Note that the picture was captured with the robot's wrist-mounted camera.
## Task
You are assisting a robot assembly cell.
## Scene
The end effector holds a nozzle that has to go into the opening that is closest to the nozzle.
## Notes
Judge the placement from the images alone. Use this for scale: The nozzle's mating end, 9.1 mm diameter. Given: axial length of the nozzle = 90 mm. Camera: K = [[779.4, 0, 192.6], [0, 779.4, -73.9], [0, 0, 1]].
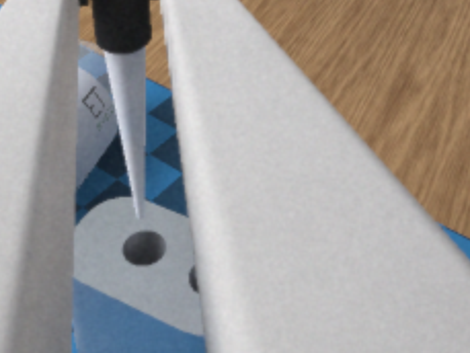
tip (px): (140, 216)
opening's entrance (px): (144, 247)
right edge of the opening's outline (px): (166, 244)
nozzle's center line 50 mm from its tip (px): (123, 36)
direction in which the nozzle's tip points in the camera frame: [0.04, 0.90, 0.43]
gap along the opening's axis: 15.6 mm
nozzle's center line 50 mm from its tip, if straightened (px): (123, 36)
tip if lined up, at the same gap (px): (140, 200)
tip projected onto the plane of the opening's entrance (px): (145, 263)
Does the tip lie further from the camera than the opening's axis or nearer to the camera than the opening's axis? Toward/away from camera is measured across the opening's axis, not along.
nearer
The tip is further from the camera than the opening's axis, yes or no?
no
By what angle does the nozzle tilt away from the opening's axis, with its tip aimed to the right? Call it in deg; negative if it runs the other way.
0
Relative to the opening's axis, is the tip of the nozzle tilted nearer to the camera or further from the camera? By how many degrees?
0°
